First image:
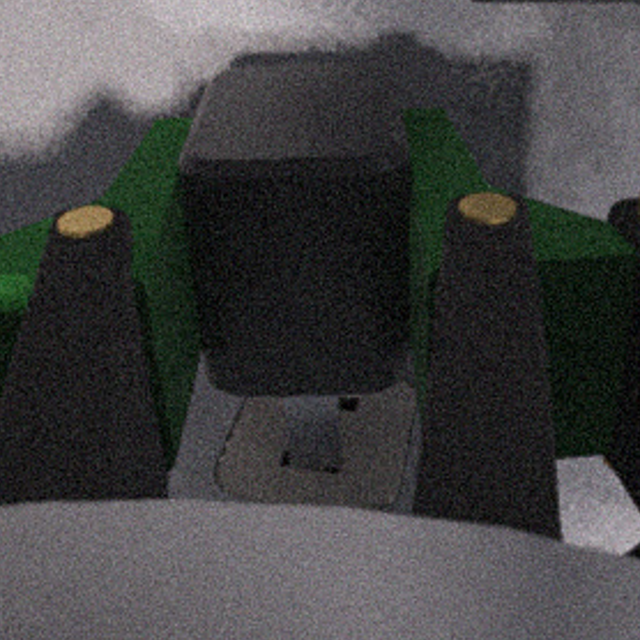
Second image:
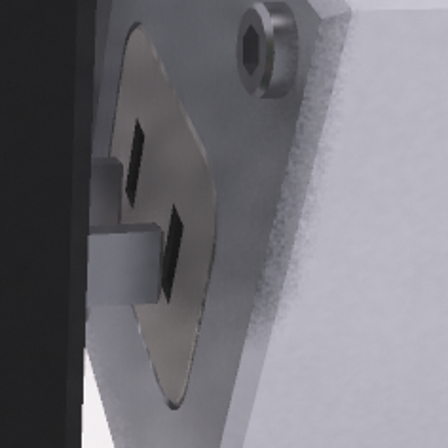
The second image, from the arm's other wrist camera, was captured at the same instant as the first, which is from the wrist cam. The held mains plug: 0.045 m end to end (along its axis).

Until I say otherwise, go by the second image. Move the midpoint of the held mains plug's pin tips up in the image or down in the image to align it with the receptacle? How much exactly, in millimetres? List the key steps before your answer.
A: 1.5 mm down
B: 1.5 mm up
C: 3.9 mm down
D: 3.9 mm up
Leading end at [140, 226], receptacle at [152, 207]
Gap along the axis ≈ 1.6 mm
Pushed straight in, it lands at [159, 225]
Its miss has a component of 18.7 px down in the image
Scale that way ≈ 12.1 px/mm
Offset = 18.7 / 12.1 = 1.5 mm
So: B
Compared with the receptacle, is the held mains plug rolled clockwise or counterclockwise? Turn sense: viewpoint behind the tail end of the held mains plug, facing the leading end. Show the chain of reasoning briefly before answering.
Across its leading end, its midline runs from [138, 260] to [141, 191]
Matched to the receptacle, that would run from [136, 256] to [143, 194]
So it's rolled about 11° counterclockwise
So: Counterclockwise
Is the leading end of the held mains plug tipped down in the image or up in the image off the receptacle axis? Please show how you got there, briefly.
Leading end at [140, 226]
10 mm back along its center line: [17, 232]
If it were straight, that would be at [17, 227]
The difference has a component of 4.9 px down in the image
At about 12.19 px/mm, that's 4.9 / 12.19 = 0.4 mm
Its tail end leans asin(0.4 / 10) = 2° that way, so its leading end points up in the image
So: Up
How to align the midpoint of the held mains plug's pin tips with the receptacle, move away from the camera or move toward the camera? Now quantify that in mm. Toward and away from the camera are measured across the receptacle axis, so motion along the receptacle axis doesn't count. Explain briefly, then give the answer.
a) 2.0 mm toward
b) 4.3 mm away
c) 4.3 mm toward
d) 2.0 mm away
The second image: leading end at [140, 226], receptacle at [152, 207]
The first image: leading end at [316, 433], receptacle at [321, 430]
Let g be the gap along the axis, d the offset away from the second image's camera, and s the offset downward in the second image
s ≈ 1.5 mm
In the second image it looks 1.0 mm out along the axis: 0.97 g + 0.26 d = 1.0
In the first image it looks -0.5 mm across the axis (right is positive): -0.43 d - 0.9 s = -0.5
Solving: g = 1.6 mm, d = -2.0 mm
So: d
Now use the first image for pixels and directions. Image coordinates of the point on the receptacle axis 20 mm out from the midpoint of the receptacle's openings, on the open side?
[320, 304]
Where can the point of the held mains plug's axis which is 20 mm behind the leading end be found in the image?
[308, 305]
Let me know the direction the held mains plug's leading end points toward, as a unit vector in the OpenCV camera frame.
[0.05, 0.92, 0.38]
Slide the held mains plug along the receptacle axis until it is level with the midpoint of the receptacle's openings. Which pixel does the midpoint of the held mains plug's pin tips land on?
[316, 442]
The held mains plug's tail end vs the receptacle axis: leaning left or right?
Left
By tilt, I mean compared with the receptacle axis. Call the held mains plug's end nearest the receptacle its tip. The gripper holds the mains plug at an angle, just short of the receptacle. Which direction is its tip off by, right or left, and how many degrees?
Right, 2 degrees
